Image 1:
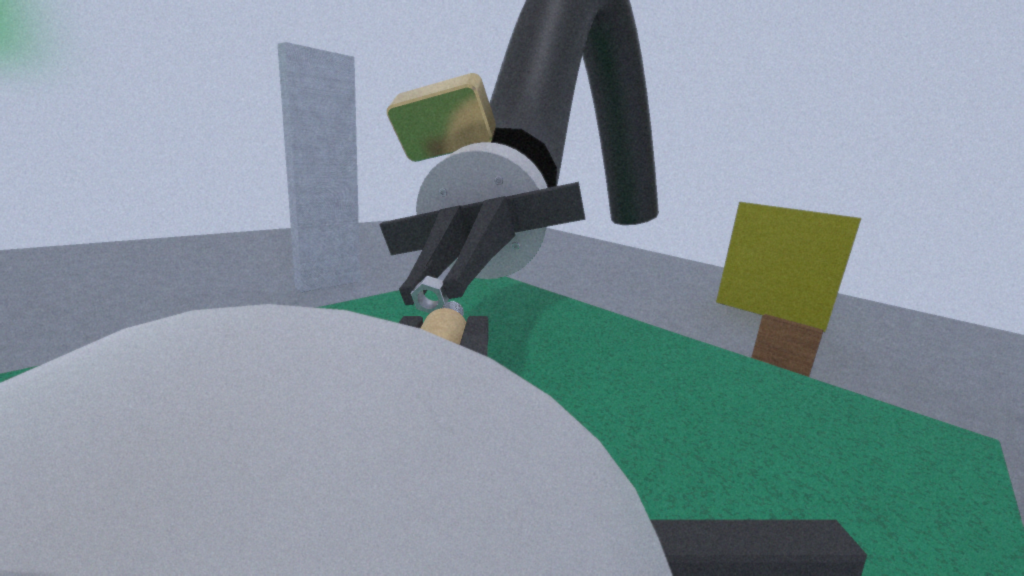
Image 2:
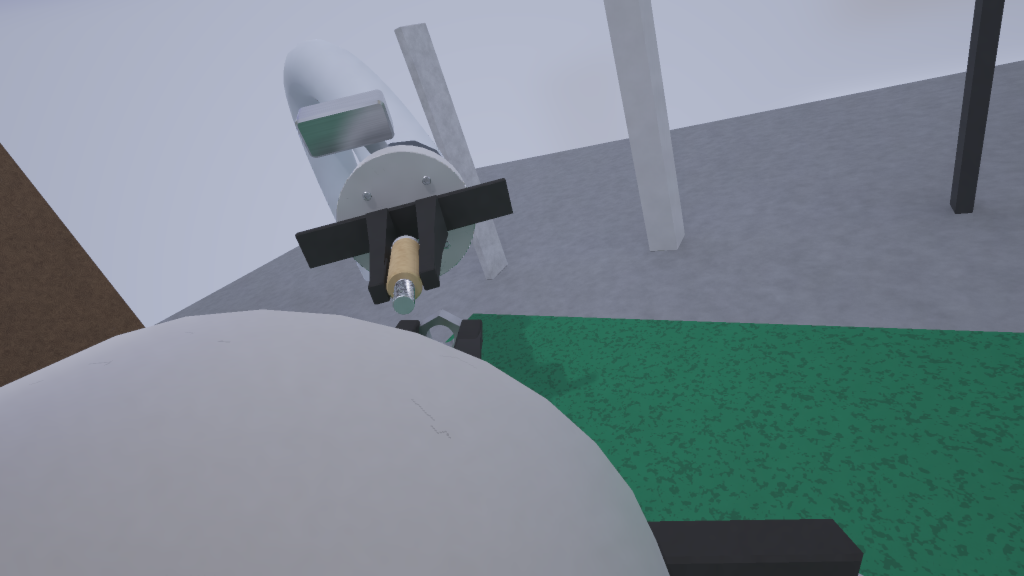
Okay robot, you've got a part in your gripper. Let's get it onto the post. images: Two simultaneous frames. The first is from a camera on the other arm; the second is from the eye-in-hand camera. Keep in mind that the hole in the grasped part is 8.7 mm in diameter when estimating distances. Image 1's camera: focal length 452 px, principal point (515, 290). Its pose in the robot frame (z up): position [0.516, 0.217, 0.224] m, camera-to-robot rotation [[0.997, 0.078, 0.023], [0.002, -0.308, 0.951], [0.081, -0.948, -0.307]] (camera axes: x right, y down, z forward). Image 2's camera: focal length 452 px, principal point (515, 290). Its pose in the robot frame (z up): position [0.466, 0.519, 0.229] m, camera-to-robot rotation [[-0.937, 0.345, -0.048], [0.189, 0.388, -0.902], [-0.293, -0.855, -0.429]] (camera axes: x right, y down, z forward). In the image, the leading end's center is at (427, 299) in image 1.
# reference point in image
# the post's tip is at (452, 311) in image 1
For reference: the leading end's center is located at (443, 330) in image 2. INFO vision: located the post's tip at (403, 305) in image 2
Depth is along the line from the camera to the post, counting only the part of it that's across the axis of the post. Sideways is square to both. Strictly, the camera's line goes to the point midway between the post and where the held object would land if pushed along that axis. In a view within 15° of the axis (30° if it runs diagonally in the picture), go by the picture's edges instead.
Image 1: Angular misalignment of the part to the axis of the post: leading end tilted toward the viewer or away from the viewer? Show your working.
Leading end at (427, 299)
10 mm back along its center line: (435, 288)
If it were straight, that would be at (432, 292)
The difference has a component of 5.2 px toward the viewer
At about 2.26 px/mm, that's 5.2 / 2.26 = 2.3 mm
Its rear end leans asin(2.3 / 10) = 13° that way, so its leading end points away from the viewer
Final answer: Away
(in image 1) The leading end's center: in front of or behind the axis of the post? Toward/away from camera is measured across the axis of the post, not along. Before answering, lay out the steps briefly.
Image 1: leading end at (427, 299), post at (452, 311)
Image 2: leading end at (443, 330), post at (403, 305)
Let g be the gap along the axis, d the offset away from image 1's camera, and s the offset to the right in image 1
s ≈ -10.2 mm
In image 1 it looks 0.9 mm out along the axis: 0.35 g - 0.93 d - 0.08 s = 0.9
In image 2 it looks 7.5 mm out along the axis: 0.44 g + 0.59 d + 0.68 s = 7.5
Solving: g = 21.9 mm, d = 8.1 mm
Final answer: Behind
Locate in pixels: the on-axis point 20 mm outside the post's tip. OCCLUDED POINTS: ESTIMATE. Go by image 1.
(459, 295)
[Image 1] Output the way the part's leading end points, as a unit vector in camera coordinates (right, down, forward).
[-0.15, 0.45, -0.88]
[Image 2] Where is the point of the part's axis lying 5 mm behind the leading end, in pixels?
(441, 336)
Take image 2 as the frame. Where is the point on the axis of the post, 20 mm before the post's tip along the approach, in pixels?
(402, 332)
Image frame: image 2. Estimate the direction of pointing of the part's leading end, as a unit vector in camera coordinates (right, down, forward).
[-0.01, -0.28, 0.96]
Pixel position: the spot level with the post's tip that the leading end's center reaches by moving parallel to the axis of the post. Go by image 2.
(440, 301)
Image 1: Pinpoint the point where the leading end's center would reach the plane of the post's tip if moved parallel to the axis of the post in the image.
(416, 318)
